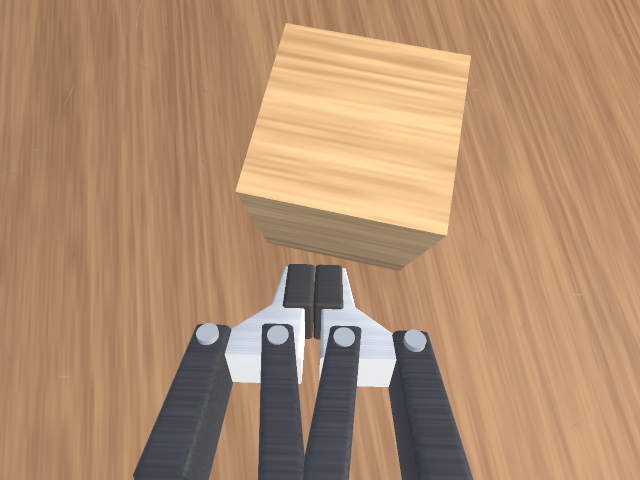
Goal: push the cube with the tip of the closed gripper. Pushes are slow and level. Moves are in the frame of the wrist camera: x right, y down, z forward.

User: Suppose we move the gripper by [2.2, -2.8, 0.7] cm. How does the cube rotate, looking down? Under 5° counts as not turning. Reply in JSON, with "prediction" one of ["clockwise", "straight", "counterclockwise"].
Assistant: {"prediction": "counterclockwise"}

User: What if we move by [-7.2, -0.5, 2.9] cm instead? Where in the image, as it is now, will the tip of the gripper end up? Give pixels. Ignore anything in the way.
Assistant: [120, 259]

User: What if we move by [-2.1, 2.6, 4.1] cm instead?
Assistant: [264, 335]

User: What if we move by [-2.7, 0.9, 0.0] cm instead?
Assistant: [220, 315]

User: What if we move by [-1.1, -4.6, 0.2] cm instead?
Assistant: [275, 119]

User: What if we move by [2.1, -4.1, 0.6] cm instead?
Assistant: [386, 142]

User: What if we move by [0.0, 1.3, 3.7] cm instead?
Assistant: [316, 304]

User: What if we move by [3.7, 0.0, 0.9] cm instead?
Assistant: [434, 278]
